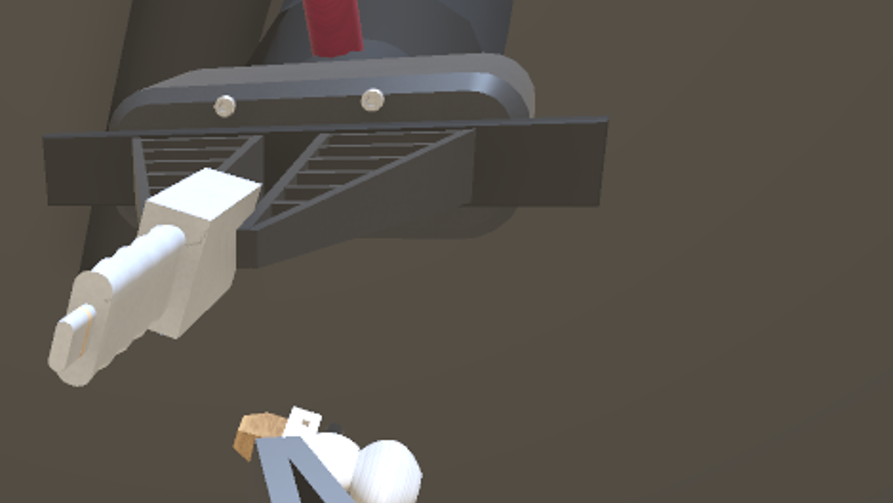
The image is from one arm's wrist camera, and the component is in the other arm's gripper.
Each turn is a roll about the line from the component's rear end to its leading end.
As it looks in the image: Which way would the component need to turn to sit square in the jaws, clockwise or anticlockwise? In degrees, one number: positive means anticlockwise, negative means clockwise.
17

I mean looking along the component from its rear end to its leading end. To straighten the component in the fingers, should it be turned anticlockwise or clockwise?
Clockwise

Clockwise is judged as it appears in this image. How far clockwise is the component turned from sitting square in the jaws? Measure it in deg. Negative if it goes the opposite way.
17

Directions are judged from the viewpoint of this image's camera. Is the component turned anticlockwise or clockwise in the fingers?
Clockwise
